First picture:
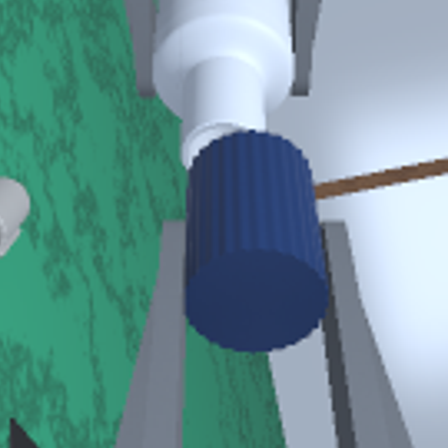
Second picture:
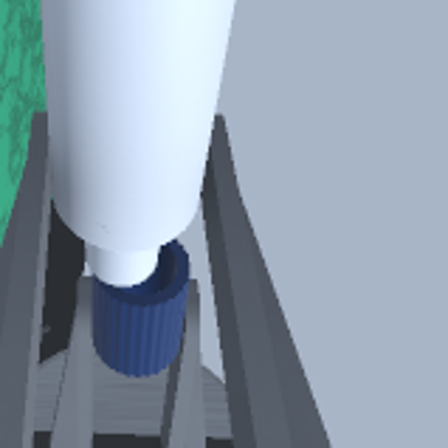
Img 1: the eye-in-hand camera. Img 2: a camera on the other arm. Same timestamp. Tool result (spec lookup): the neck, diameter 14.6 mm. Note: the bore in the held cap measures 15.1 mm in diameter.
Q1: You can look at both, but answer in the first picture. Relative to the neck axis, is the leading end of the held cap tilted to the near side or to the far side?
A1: Far side
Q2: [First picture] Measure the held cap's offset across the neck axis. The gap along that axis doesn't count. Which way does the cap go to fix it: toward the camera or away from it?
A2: Toward the camera, 1.1 mm.
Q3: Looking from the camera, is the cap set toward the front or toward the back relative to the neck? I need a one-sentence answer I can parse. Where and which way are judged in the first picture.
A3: It is set toward the back.
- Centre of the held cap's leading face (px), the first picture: (249, 181)
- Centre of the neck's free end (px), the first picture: (223, 155)
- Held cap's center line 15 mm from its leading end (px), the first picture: (252, 240)
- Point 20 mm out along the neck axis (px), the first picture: (224, 241)
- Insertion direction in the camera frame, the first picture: [0.04, -0.68, 0.73]
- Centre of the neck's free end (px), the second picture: (121, 254)
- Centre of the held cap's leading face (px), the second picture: (140, 263)
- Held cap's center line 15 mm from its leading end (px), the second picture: (138, 303)
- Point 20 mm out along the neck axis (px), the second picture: (118, 300)
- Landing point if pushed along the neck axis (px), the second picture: (142, 250)
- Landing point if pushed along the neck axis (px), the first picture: (248, 159)
